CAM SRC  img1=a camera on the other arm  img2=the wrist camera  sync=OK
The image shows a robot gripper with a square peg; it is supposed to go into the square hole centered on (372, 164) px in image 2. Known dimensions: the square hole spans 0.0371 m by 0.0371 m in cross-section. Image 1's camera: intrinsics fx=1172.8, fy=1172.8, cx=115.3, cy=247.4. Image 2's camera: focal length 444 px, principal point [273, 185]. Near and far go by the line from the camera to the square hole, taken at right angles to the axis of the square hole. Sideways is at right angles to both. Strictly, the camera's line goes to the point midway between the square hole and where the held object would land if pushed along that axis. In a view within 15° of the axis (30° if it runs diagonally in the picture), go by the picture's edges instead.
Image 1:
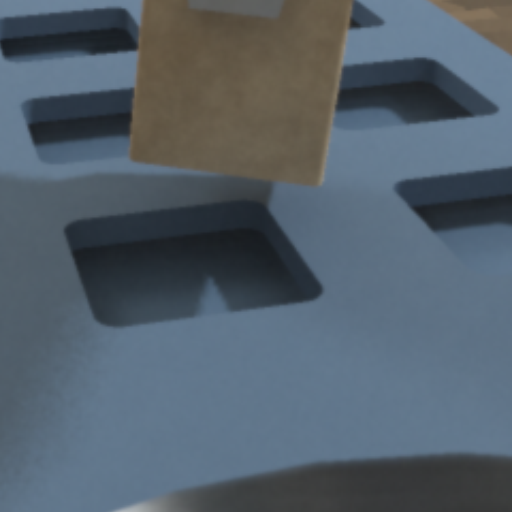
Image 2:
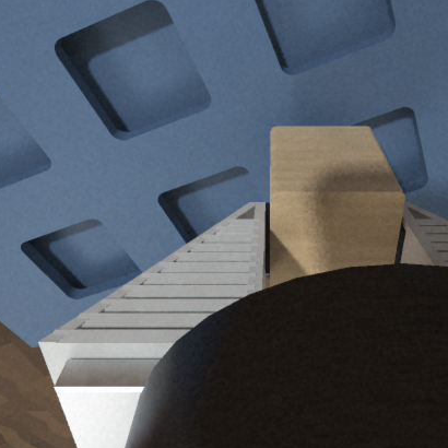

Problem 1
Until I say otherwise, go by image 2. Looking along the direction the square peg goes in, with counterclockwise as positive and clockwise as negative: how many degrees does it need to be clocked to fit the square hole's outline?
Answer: 21.1°
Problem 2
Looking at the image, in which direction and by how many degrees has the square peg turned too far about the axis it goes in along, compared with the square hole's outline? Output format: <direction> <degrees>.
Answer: clockwise 21.1
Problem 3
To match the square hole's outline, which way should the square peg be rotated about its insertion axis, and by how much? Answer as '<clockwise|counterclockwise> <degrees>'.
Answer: counterclockwise 21.1
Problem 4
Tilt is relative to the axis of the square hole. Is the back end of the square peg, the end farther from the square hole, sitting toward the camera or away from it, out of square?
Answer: Toward the camera
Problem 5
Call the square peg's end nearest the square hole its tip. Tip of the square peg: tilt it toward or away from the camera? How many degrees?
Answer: Toward, 6.7°
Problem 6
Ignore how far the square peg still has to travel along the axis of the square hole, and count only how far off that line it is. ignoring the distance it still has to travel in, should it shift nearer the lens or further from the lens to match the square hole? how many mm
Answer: further from the lens, 13 mm
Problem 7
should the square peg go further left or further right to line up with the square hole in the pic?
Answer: further right
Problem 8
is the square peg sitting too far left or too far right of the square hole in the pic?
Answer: too far left
